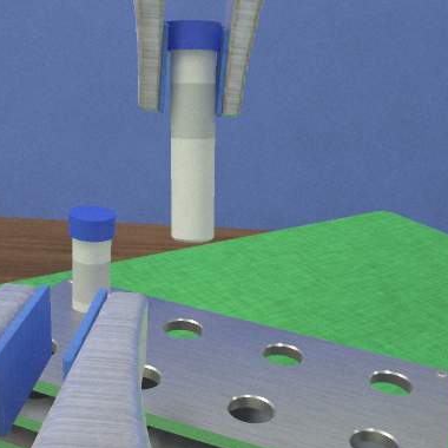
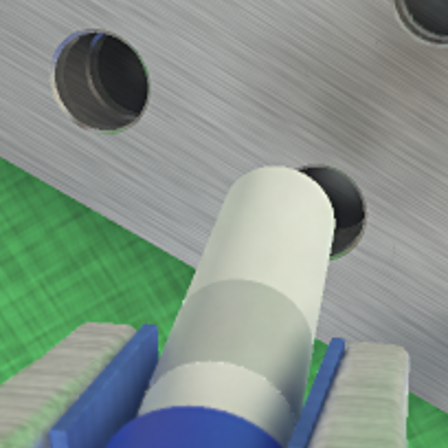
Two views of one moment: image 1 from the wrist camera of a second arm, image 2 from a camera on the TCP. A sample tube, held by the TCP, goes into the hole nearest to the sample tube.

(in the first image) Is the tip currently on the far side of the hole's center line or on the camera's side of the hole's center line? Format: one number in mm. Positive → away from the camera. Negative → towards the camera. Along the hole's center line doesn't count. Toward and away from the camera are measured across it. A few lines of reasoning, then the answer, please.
The first image: tip at (192, 238), hole at (183, 328)
The second image: tip at (279, 217), hole at (318, 213)
Let g be the gap along the axis, d the offset away from the first image's camera, and s the offset to the right in the first image
s ≈ 0.5 mm
In the first image it looks 33.4 mm out along the axis: 0.89 g + 0.46 d = 33.4
In the second image it looks 3.6 mm out along the axis: 0.26 g + 0.88 d + 0.4 s = 3.6
Solving: g = 41.9 mm, d = -8.5 mm
Final answer: -8.5
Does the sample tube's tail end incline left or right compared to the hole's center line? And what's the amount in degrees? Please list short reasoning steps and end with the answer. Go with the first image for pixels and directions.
Tip at (192, 238)
50 mm back along its center line: (192, 94)
If it were straight, that would be at (205, 97)
The difference has a component of 12.7 px left
At about 2.94 px/mm, that's 12.7 / 2.94 = 4.3 mm
Its tail end leans asin(4.3 / 50) = 5° that way, so its tip points right
Final answer: Left, 5°
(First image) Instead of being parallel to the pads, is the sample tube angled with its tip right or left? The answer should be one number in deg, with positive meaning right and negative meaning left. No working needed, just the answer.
4
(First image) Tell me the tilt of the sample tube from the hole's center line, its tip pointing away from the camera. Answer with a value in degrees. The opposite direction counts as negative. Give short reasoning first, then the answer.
If it were straight, the sample tube would be seen about 70° from end-on
It's seen about 79° from end-on
Its tail end leans 79 - 70 = 9° away from the camera, so its tip points towards the camera
Final answer: -9
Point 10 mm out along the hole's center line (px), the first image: (185, 306)
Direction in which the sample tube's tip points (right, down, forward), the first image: [-0.01, 0.94, 0.34]
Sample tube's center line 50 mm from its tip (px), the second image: (224, 409)
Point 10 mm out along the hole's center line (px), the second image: (310, 226)
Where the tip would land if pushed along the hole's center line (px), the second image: (323, 163)
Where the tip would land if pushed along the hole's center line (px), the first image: (183, 338)
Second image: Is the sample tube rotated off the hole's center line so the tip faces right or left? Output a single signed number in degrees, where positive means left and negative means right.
3
